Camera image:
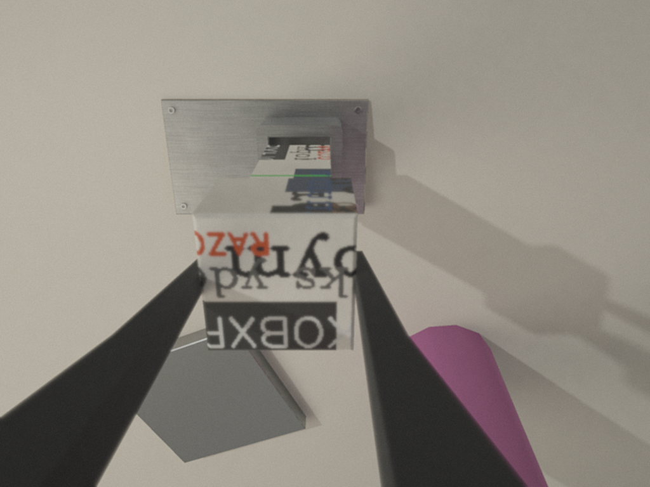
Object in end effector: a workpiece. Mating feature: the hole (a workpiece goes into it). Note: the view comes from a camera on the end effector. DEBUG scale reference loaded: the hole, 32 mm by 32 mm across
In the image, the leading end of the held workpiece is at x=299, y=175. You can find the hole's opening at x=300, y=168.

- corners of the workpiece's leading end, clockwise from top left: x=267, y=145, x=329, y=145, x=329, y=204, x=270, y=204
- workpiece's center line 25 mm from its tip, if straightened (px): x=296, y=190
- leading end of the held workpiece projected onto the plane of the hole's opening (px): x=300, y=168
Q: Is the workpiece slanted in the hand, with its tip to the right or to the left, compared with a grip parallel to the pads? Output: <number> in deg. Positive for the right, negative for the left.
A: 0
